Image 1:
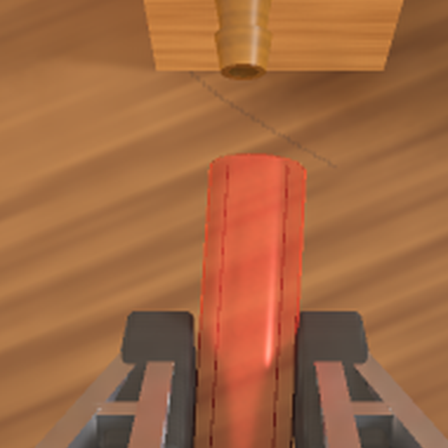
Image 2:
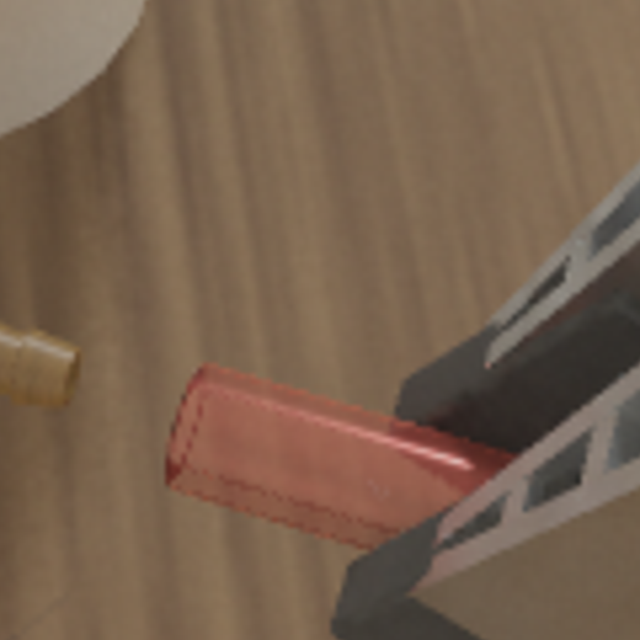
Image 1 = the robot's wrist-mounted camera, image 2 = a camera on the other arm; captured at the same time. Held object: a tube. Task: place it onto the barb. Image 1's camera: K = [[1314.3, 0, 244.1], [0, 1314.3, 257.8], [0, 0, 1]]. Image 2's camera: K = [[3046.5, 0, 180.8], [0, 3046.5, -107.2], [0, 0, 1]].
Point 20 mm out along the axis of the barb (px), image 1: [243, 258]
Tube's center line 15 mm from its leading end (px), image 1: [250, 304]
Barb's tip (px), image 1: [243, 72]
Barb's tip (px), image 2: [72, 378]
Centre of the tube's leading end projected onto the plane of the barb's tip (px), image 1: [257, 89]
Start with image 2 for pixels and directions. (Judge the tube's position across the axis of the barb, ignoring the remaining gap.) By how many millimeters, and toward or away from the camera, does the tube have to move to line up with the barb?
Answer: 5.2 mm toward the camera.
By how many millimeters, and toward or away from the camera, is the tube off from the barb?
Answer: 5.2 mm away from the camera.
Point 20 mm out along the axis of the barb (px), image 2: [318, 439]
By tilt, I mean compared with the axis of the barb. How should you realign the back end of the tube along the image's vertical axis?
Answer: Tilt it up
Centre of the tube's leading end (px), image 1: [258, 166]
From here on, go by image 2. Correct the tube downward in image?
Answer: No
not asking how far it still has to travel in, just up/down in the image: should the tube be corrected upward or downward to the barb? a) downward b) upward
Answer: b
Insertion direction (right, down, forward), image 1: [0.00, -0.98, 0.22]
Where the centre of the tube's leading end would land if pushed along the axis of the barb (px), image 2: [80, 399]
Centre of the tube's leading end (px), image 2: [185, 425]
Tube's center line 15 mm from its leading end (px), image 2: [365, 479]
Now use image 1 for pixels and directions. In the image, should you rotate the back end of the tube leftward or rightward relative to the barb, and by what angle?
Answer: Rightward, 3°
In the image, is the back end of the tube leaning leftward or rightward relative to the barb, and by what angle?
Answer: Leftward, 3°
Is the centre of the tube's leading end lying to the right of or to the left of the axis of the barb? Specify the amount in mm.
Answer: 1.5 mm right
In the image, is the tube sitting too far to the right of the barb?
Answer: Yes
